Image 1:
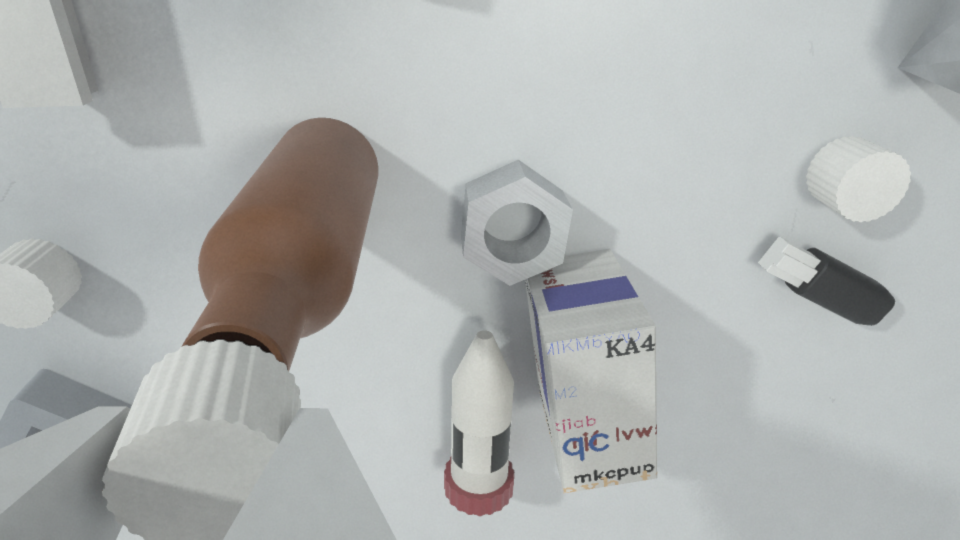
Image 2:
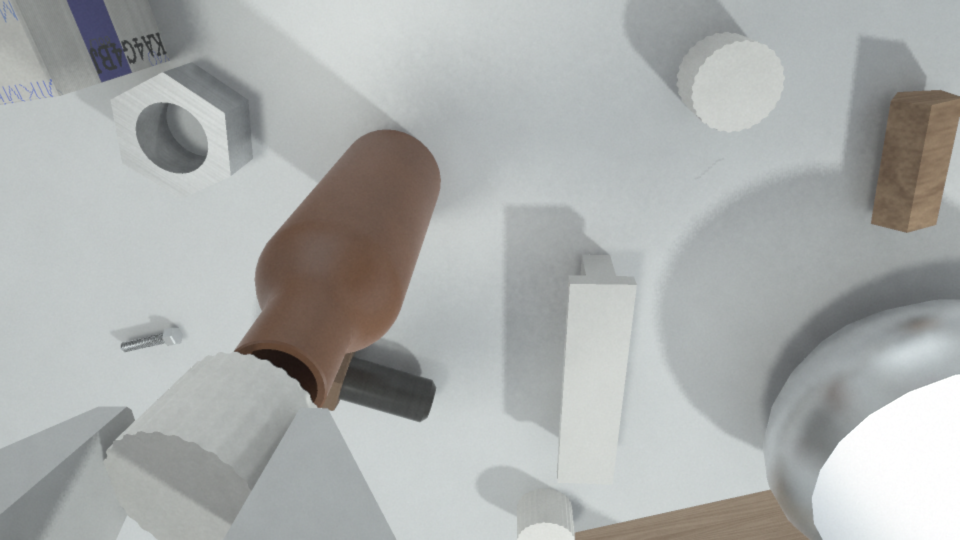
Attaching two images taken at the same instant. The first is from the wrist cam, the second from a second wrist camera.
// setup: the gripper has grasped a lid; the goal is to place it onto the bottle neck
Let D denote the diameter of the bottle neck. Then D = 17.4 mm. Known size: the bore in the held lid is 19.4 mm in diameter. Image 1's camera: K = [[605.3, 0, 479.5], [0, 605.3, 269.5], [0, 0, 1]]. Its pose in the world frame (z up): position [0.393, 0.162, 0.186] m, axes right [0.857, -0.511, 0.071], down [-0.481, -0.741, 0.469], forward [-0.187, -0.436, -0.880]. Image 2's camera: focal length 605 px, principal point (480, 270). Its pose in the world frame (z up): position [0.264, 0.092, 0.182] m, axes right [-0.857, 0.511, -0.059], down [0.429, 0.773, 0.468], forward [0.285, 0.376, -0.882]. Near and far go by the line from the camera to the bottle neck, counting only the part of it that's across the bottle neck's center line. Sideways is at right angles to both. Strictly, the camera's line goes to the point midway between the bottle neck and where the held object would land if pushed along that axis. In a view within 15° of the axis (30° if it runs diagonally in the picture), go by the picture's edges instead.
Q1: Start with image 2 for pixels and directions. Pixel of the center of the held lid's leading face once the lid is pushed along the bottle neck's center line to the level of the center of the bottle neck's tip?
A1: (272, 380)

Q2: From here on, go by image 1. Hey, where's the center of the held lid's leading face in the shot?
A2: (222, 403)

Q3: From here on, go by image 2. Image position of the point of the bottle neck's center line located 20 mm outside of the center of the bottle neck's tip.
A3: (224, 474)

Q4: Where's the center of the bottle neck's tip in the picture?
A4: (275, 383)

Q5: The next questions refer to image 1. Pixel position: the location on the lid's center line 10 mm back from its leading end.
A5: (212, 449)

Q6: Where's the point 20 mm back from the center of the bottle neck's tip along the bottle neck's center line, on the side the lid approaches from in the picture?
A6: (191, 456)

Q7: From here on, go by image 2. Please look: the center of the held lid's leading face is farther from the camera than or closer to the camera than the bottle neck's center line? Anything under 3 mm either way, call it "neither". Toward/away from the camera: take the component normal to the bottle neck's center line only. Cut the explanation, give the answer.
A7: neither

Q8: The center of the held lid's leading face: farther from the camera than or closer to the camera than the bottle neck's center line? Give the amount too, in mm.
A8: 0.3 mm closer

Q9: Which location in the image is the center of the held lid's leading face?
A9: (253, 413)

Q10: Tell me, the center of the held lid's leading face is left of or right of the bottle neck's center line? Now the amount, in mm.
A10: 0.8 mm left

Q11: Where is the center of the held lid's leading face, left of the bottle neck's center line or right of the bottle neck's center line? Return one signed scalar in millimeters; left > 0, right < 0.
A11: 0.8

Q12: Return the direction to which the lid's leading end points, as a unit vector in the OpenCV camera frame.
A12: [0.21, -0.46, 0.86]

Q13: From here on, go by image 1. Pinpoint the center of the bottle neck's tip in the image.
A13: (233, 367)

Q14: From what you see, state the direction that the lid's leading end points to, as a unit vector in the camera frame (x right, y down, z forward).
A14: [-0.22, -0.46, 0.86]

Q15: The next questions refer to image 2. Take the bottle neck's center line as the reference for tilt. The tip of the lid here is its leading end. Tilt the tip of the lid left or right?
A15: Left

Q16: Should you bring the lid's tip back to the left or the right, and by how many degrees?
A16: The left, 7.5°

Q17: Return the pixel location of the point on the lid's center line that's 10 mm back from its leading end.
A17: (215, 460)

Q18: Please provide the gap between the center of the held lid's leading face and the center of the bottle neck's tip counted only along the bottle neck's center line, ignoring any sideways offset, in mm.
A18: 8.2

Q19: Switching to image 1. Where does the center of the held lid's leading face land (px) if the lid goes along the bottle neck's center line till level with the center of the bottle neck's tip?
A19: (237, 370)
